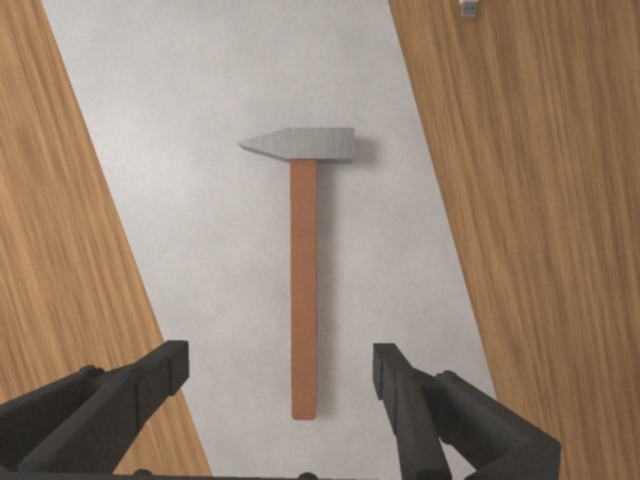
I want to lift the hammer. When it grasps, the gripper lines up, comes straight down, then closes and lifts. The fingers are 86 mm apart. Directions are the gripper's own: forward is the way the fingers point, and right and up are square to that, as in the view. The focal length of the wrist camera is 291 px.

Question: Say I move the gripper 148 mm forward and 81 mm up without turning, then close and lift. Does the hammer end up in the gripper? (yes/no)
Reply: yes
